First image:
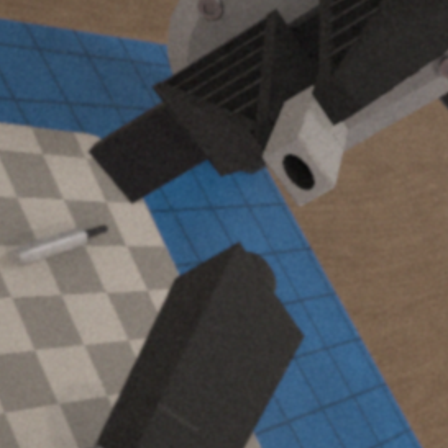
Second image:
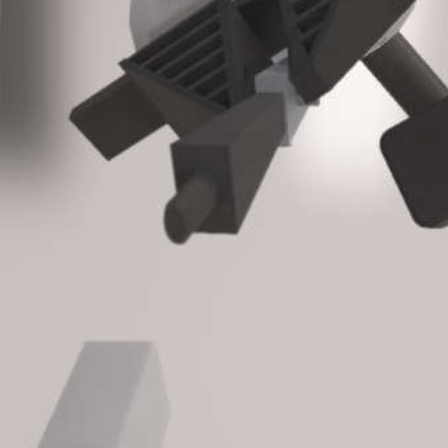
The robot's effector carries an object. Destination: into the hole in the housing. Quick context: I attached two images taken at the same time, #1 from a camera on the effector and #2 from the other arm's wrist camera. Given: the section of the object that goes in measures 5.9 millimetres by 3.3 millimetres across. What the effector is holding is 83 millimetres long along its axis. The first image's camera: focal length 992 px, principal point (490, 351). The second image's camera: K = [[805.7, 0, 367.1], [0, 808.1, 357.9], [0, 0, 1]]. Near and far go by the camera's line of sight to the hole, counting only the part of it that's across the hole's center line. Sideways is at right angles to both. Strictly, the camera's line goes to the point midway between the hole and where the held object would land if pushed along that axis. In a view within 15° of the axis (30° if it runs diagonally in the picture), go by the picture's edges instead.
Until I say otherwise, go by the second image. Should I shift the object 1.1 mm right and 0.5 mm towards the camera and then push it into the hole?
Not yet. Swing the object's rear end 9° left and 5° towards the camera, pivoting on its tip. Then make that move, and slide it straight in.
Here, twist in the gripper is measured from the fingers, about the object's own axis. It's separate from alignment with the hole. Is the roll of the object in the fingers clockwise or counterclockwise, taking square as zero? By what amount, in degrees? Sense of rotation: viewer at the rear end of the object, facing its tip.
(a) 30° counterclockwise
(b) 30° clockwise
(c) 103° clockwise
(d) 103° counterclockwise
a
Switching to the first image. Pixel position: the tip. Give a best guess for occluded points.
(260, 270)
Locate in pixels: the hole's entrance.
(298, 172)
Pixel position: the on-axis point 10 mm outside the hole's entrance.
(289, 201)
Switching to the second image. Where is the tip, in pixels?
(174, 225)
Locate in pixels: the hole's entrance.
(130, 377)
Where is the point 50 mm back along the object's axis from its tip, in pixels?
(263, 121)
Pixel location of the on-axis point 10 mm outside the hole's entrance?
(152, 315)
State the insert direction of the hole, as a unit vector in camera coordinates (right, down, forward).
[0.00, 0.62, -0.78]
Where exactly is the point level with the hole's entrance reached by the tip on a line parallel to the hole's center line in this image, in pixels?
(116, 377)
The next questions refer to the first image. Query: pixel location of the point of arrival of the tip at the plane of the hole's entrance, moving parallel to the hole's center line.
(291, 176)
